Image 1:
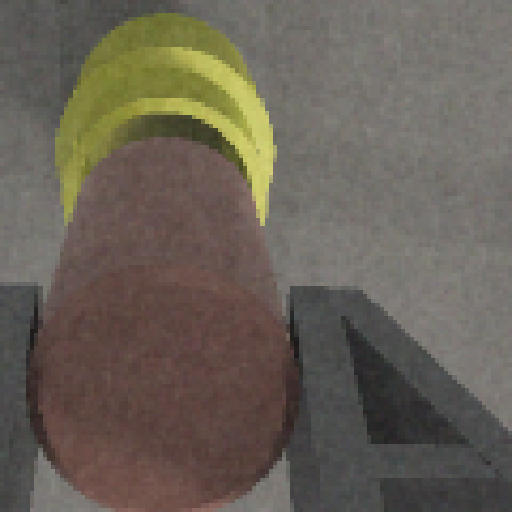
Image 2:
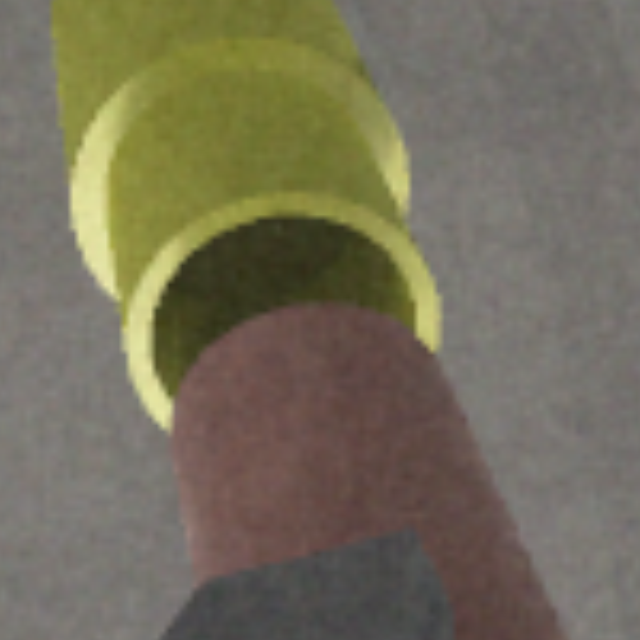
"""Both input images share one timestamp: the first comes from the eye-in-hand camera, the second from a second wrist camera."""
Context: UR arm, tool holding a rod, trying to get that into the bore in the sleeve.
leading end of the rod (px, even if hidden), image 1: [165, 225]
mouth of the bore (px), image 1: [165, 198]
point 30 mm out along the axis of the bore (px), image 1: [165, 307]
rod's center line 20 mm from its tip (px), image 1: [164, 302]
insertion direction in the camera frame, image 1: [0.01, -0.38, 0.92]
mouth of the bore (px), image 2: [284, 335]
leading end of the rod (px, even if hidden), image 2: [310, 420]
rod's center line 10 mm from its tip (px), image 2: [344, 528]
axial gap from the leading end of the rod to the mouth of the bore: 9 mm
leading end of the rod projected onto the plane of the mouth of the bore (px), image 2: [283, 336]
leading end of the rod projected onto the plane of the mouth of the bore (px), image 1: [165, 198]

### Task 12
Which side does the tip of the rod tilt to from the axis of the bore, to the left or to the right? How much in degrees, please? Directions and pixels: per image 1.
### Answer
0°

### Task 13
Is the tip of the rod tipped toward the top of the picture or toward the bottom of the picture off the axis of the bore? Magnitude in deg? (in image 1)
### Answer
0°

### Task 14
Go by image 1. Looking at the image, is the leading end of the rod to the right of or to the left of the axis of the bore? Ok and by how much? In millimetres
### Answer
0 mm
